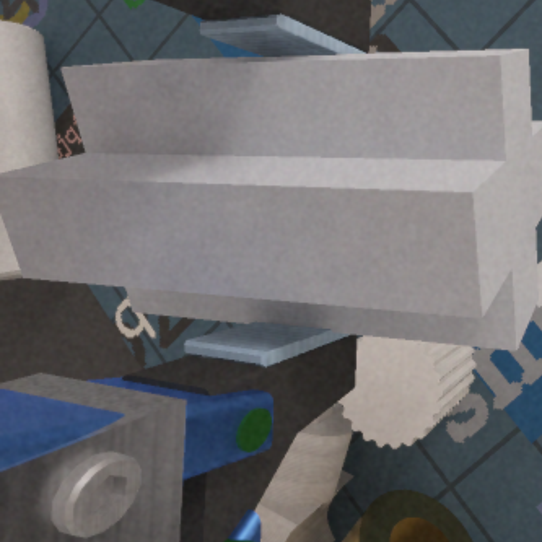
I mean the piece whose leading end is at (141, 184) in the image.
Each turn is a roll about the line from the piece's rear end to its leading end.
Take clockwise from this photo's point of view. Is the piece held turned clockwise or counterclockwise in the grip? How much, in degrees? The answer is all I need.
counterclockwise, 19°
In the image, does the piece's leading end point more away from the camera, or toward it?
away
